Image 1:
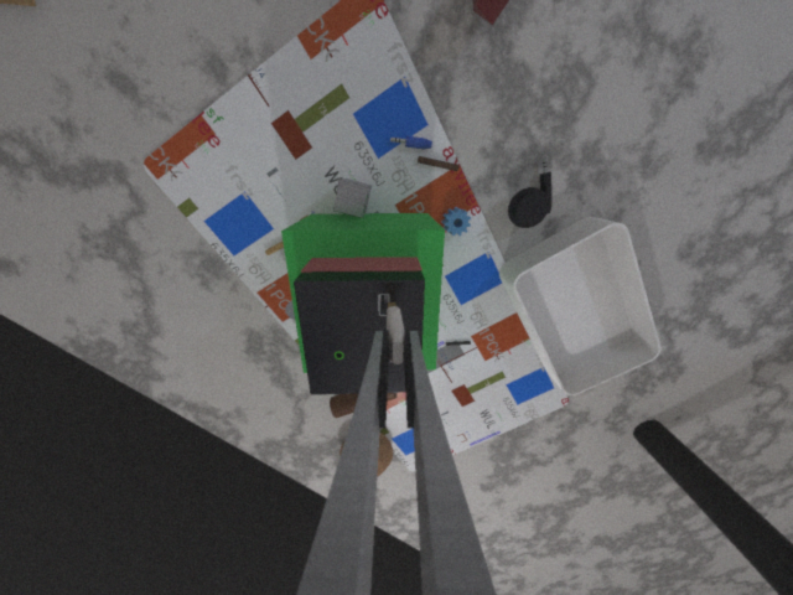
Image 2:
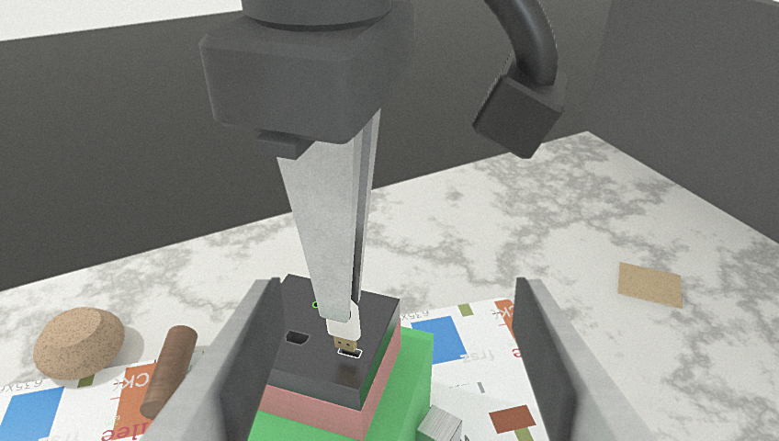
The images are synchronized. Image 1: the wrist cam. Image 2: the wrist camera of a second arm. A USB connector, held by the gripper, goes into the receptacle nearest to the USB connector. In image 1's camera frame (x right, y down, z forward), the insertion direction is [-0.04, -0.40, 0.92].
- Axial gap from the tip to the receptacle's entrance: 9.5 mm
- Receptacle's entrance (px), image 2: (349, 351)
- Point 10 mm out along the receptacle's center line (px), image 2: (348, 340)
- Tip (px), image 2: (346, 346)
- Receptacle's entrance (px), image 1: (384, 305)
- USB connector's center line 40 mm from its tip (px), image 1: (397, 352)

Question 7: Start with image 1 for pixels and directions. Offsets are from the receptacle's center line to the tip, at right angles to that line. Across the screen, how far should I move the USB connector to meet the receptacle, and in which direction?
4.4 mm to the left

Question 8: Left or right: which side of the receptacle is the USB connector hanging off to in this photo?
right
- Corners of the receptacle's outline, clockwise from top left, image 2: (341, 345), (361, 350), (358, 357), (338, 352)
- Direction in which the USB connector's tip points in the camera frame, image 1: [-0.08, -0.39, 0.92]
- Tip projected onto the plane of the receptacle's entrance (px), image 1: (391, 305)
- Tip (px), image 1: (391, 312)
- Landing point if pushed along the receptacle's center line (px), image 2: (347, 357)
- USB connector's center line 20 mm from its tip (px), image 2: (343, 324)
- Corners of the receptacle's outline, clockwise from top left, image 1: (379, 295), (388, 295), (388, 314), (379, 314)

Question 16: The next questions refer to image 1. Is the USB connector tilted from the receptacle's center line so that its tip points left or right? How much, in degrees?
Left, 2°

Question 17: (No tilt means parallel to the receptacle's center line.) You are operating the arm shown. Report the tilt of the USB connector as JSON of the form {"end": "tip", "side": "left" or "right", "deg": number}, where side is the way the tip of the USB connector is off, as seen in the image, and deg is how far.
{"end": "tip", "side": "left", "deg": 2}

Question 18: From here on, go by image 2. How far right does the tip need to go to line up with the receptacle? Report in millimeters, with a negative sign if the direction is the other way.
2.0

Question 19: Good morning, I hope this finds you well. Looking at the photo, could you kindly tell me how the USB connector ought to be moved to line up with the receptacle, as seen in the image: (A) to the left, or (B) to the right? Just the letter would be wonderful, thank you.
B
